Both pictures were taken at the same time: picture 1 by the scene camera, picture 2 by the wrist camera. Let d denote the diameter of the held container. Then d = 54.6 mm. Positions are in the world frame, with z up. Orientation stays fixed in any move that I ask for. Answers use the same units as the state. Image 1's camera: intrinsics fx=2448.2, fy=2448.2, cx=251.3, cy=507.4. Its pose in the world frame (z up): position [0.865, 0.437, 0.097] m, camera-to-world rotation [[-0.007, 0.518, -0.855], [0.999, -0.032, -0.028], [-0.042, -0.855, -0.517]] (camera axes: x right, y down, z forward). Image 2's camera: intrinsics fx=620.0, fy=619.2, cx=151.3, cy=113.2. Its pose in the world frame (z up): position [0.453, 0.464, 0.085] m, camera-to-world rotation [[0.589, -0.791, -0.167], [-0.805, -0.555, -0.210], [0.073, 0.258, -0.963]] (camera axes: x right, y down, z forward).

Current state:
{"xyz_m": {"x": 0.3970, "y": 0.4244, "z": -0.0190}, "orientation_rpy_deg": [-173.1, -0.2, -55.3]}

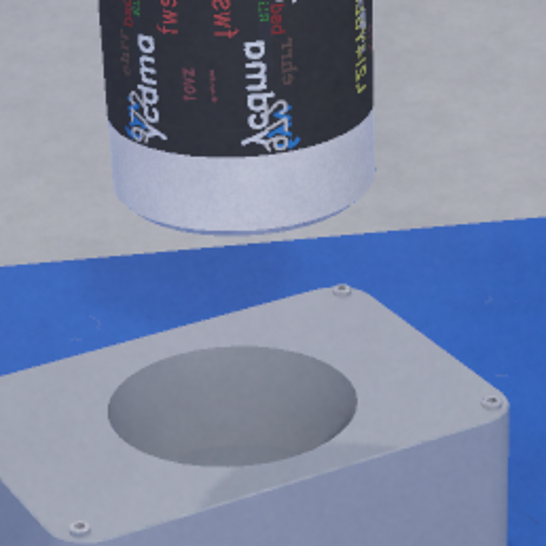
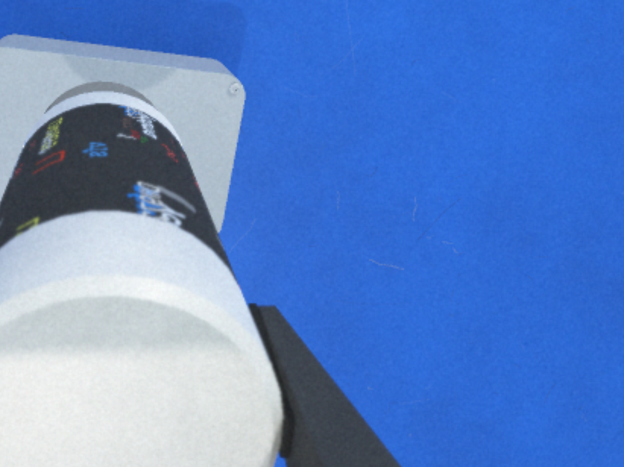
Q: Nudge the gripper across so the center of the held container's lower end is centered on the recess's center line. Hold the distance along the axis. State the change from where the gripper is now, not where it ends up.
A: {"x": -0.0084, "y": -0.0052, "z": 0.0000}

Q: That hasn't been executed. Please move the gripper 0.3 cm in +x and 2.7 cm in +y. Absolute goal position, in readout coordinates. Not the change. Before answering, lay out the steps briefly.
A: Now at {"x": 0.3970, "y": 0.4244, "z": -0.0190}
Move by {"x": 0.0030, "y": 0.0270, "z": 0.0000}
x: 0.3970 + 0.0030 = 0.4000
y: 0.4244 + 0.0270 = 0.4514
z: -0.0190 + 0.0000 = -0.0190
Answer: {"x": 0.4000, "y": 0.4514, "z": -0.0190}

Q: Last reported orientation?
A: [-173.1, -0.2, -55.3]
